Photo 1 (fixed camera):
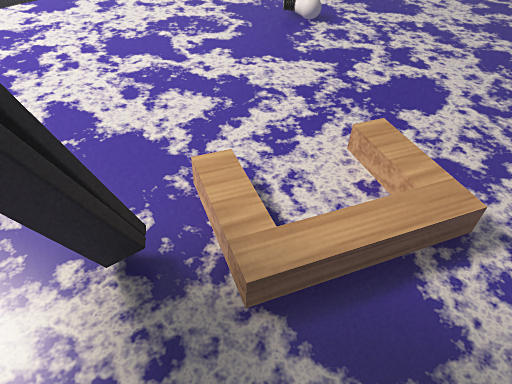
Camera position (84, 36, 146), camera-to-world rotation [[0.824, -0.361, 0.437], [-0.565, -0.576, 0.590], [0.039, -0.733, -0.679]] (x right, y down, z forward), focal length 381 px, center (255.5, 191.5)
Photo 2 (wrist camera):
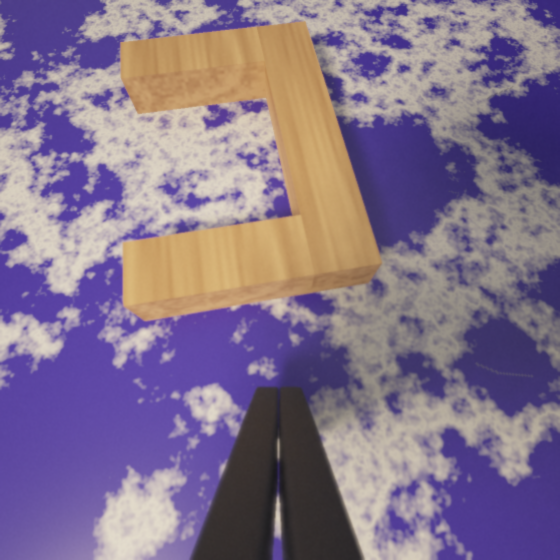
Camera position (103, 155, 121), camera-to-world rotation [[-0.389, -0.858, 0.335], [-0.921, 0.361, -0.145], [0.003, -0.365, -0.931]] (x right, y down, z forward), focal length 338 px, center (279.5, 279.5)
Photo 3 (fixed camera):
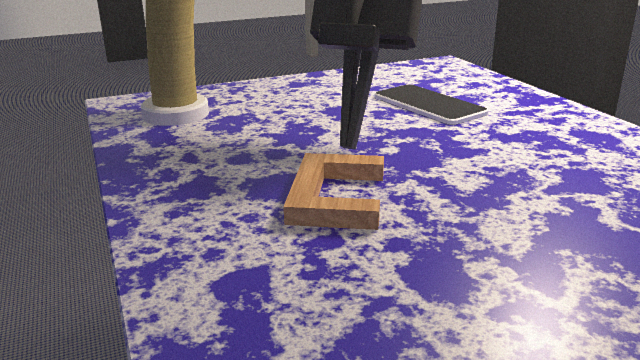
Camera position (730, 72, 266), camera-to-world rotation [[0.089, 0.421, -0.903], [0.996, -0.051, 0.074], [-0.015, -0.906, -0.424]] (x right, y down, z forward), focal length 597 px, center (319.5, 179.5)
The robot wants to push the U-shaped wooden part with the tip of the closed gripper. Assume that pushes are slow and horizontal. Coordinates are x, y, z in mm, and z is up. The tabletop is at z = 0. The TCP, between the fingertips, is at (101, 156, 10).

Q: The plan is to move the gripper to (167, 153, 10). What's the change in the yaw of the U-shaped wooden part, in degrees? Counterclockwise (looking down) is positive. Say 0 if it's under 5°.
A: -11
